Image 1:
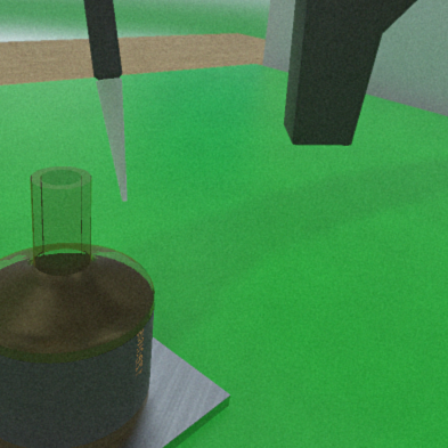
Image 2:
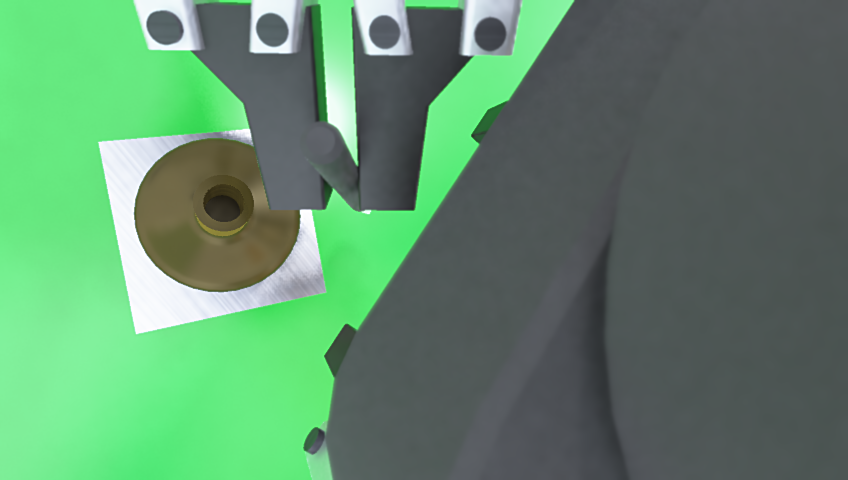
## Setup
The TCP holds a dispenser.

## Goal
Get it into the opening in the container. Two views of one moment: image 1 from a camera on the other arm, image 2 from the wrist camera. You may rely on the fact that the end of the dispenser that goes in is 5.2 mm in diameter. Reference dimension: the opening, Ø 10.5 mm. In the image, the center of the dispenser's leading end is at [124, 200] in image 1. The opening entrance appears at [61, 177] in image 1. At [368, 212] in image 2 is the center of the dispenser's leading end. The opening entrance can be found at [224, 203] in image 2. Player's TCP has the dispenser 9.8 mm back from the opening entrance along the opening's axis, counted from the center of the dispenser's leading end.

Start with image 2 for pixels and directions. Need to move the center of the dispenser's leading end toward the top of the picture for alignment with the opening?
yes

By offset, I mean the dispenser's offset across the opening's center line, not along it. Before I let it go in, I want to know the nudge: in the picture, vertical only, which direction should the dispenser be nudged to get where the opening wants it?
Up

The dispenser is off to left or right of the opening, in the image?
Right

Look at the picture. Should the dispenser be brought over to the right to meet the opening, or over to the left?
left

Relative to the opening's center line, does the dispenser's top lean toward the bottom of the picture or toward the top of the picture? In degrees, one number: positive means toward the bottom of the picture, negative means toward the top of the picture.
-1
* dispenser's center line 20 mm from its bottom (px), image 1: [111, 101]
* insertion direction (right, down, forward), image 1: [-0.08, 0.92, 0.38]
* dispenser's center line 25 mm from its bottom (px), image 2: [360, 199]
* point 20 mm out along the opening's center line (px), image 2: [225, 193]
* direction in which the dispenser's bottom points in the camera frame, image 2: [-0.03, 0.06, 1.00]
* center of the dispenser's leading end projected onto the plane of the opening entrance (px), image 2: [359, 215]
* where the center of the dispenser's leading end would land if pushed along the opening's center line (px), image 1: [123, 243]

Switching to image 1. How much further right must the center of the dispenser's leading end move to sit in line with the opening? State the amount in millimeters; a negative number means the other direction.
-14

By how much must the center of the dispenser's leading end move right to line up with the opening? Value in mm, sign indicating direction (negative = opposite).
-14
